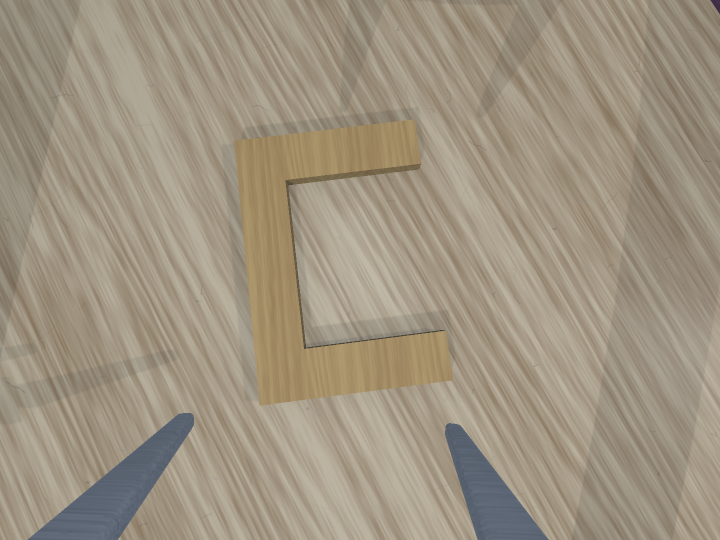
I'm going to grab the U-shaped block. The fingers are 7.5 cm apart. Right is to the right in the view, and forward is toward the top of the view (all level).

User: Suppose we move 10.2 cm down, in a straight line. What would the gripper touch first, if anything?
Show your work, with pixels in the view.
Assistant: Path of the gripper's tip: (319, 424) to (337, 373)
Height above the table: 12.3 cm to 2.1 cm
Nothing is in the way.
Answer: Nothing
